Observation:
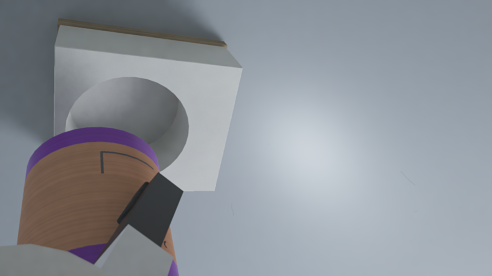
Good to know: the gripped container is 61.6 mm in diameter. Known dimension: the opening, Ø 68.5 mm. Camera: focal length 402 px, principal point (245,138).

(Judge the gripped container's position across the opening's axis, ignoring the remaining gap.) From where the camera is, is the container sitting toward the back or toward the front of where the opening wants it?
back
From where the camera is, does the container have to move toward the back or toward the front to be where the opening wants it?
front
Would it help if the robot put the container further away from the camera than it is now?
No
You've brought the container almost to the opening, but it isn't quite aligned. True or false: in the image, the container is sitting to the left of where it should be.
True
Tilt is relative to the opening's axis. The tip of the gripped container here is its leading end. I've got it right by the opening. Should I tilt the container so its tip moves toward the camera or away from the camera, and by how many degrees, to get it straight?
Tip away from the camera, 13°
